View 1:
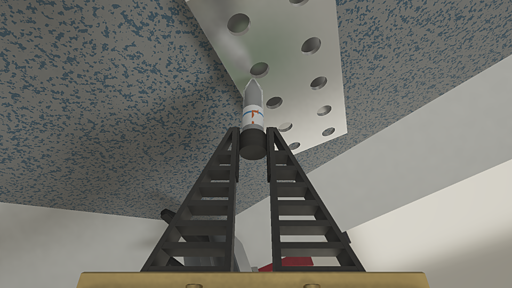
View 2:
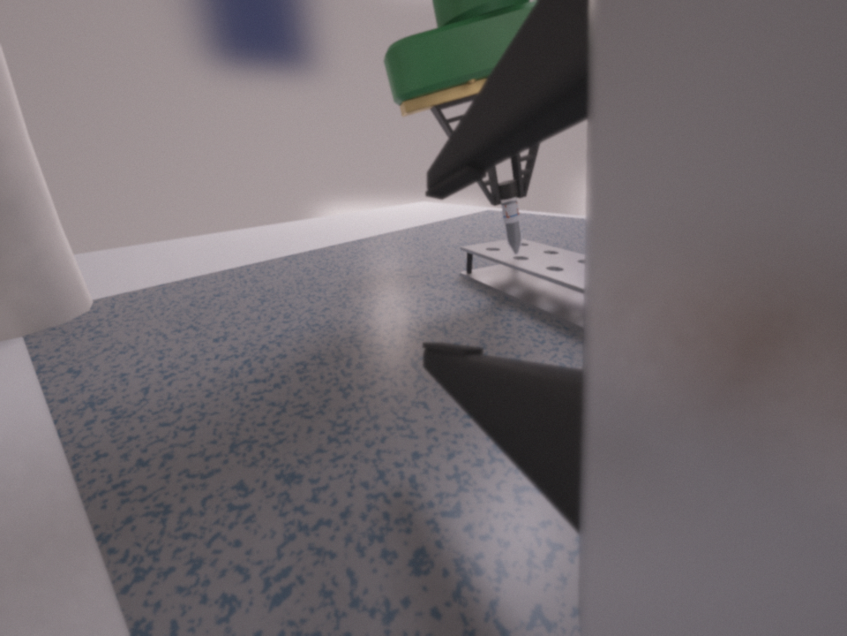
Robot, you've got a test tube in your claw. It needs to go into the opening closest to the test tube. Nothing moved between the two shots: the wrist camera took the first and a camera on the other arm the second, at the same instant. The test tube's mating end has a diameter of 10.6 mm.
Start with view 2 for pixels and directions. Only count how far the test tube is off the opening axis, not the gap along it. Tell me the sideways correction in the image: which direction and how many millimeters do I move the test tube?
Right, 3.2 mm

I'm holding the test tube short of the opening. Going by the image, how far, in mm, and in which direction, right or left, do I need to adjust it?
3.2 mm, right

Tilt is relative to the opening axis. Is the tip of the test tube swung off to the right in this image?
Yes.

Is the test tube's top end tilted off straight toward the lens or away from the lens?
Toward the lens, 6 degrees.

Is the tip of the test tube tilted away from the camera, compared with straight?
Yes

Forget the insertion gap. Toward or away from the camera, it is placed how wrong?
Too much toward the camera

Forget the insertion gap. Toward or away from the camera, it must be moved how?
Away from the camera

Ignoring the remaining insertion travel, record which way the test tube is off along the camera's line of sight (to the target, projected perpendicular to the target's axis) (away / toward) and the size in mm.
Toward, 4.5 mm
